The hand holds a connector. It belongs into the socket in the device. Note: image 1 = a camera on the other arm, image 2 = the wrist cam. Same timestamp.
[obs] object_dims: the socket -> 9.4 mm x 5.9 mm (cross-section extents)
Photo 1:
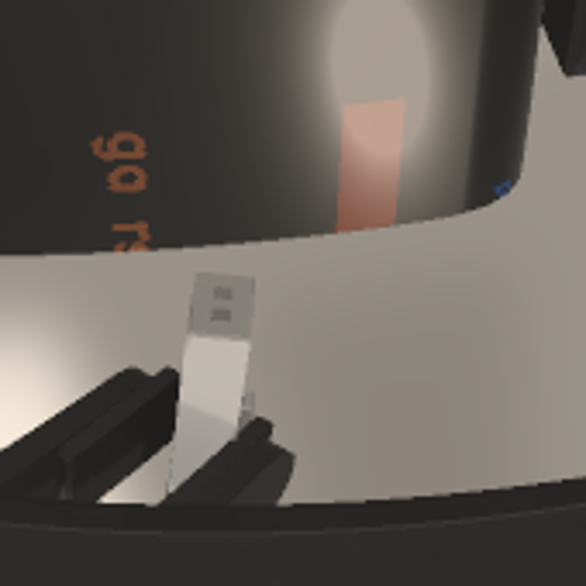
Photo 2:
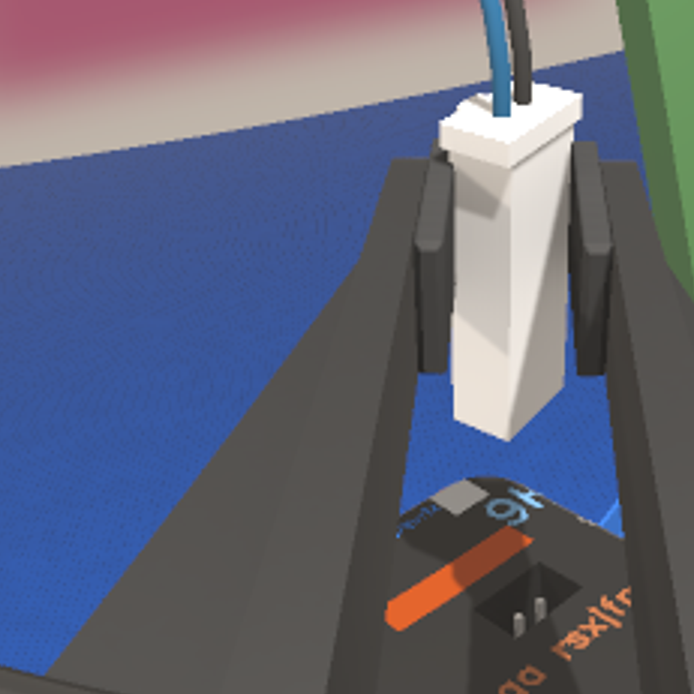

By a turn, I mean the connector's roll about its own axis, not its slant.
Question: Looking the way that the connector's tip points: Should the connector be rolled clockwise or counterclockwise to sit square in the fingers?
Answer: Counterclockwise
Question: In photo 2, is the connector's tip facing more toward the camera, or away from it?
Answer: Away
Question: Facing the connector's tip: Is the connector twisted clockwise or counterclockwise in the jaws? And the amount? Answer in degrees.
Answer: 32 degrees counterclockwise
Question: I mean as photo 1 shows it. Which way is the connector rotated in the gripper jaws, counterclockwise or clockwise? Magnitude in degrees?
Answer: 32 degrees counterclockwise
